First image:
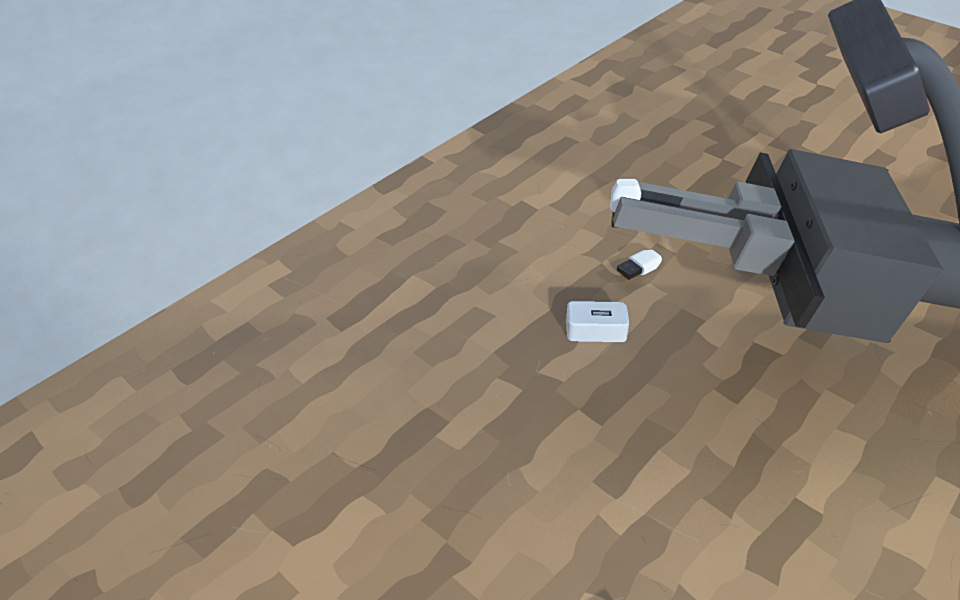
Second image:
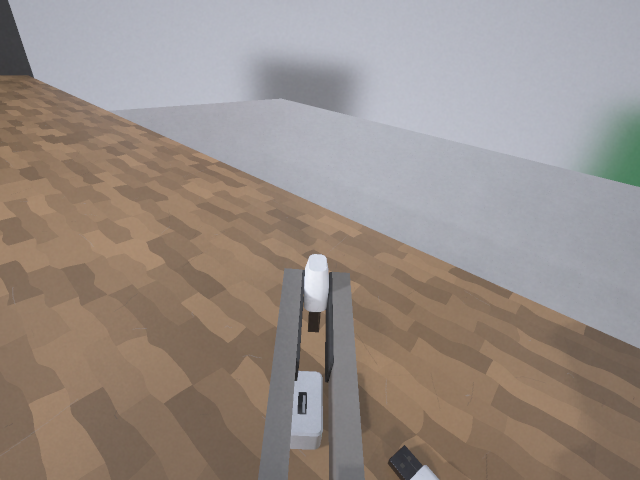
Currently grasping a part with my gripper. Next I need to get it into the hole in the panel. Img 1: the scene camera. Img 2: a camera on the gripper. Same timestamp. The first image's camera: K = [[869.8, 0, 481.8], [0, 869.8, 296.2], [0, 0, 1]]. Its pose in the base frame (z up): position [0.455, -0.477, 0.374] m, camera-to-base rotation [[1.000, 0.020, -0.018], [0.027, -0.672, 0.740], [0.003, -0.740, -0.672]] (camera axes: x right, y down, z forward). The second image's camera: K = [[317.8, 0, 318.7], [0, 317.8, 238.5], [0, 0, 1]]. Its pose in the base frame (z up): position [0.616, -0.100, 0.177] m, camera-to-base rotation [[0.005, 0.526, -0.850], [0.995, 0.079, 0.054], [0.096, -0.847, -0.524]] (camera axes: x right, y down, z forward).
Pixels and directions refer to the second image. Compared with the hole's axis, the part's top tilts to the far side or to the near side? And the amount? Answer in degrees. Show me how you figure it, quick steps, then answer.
Tip at (313, 321)
20 mm back along its center line: (316, 282)
If it were straight, that would be at (318, 283)
The difference has a component of 0.5 px to the far side
At about 1.7 px/mm, that's 0.5 / 1.7 = 0.3 mm
Its top leans asin(0.3 / 20) = 1° that way, so its tip points to the near side
=> far side, 1°

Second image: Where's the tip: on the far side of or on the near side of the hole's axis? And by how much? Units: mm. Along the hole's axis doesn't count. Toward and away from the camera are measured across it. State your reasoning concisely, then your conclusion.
The second image: tip at (313, 321), hole at (302, 402)
The first image: tip at (622, 225), hole at (601, 313)
Let g be the gap along the axis, d the offset away from the second image's camera, and s the offset to the right in the second image
s ≈ 0.6 mm
In the second image it looks 29.9 mm out along the axis: 0.52 g + 0.86 d = 29.9
In the first image it looks 49.5 mm out along the axis: 0.73 g - 0.06 d + 0.68 s = 49.5
Solving: g = 66.8 mm, d = -5.6 mm
=> near side, 5.6 mm

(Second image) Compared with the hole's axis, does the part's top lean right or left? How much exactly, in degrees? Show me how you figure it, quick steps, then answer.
Tip at (313, 321)
20 mm back along its center line: (316, 282)
If it were straight, that would be at (318, 283)
The difference has a component of 1.8 px left
At about 2.65 px/mm, that's 1.8 / 2.65 = 0.7 mm
Its top leans asin(0.7 / 20) = 2° that way, so its tip points right
=> left, 2°
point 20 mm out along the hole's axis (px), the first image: (604, 288)
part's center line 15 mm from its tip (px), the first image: (624, 203)
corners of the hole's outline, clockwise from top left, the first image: (590, 310), (611, 310), (611, 315), (591, 315)
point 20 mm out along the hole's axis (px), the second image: (305, 379)
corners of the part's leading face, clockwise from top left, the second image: (308, 310), (318, 311), (319, 332), (307, 332)
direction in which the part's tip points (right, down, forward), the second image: [-0.06, 0.86, 0.51]
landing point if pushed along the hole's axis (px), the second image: (302, 412)
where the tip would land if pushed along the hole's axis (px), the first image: (609, 312)

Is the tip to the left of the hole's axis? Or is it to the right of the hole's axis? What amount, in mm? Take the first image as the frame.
right, 5.0 mm

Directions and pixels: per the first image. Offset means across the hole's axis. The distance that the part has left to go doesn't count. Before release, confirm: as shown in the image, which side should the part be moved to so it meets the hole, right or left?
Left
